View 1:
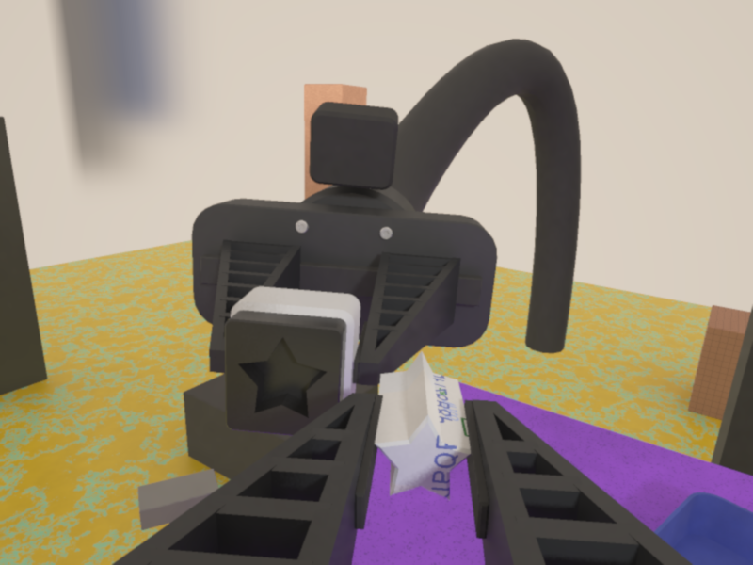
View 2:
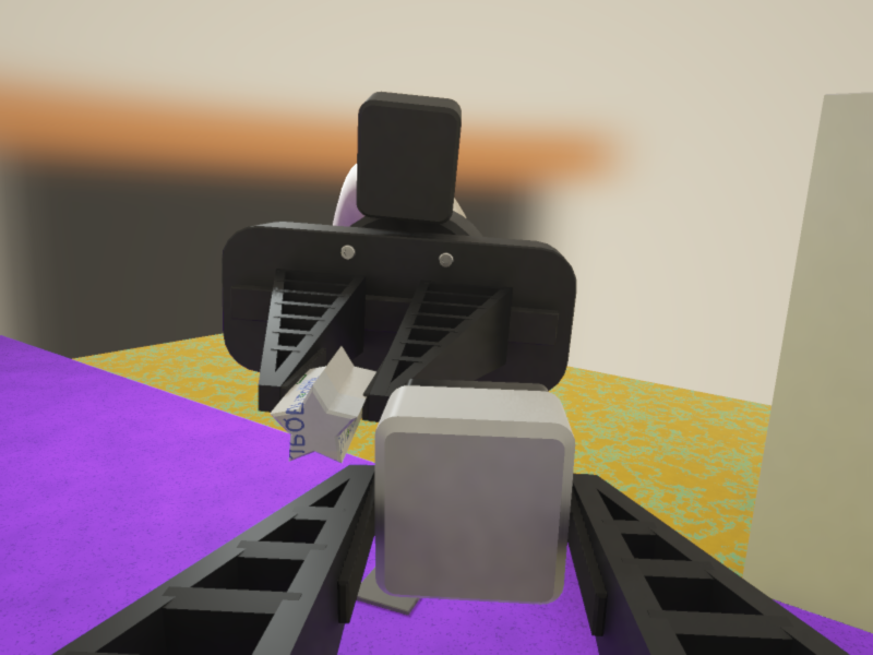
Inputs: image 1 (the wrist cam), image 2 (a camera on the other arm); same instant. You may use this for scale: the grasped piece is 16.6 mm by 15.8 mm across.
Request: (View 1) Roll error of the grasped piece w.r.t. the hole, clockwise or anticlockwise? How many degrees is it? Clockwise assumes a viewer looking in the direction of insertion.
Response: 0.0 degrees
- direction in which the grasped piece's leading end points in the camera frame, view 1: [0.02, -0.26, 0.97]
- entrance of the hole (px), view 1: (282, 381)
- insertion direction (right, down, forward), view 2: [-0.05, 0.24, -0.97]
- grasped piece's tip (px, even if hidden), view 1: (418, 387)
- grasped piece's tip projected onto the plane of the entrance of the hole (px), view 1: (418, 384)
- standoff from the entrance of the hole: 1.3 mm
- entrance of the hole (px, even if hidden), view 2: (473, 450)
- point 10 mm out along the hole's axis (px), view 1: (270, 402)
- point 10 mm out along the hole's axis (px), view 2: (473, 428)
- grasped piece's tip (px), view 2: (313, 429)
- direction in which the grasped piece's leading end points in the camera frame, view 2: [-0.02, 0.24, -0.97]
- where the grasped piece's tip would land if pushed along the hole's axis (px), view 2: (311, 432)
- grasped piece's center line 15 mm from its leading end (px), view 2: (330, 401)
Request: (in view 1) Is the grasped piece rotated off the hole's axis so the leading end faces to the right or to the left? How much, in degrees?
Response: 1.6 degrees left
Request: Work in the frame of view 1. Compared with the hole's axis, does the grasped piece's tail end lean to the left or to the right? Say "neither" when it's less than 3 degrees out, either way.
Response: neither
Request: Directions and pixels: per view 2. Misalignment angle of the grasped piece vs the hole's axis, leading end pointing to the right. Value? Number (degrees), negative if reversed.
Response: 1.6
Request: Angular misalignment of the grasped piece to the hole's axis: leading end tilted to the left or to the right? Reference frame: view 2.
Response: right
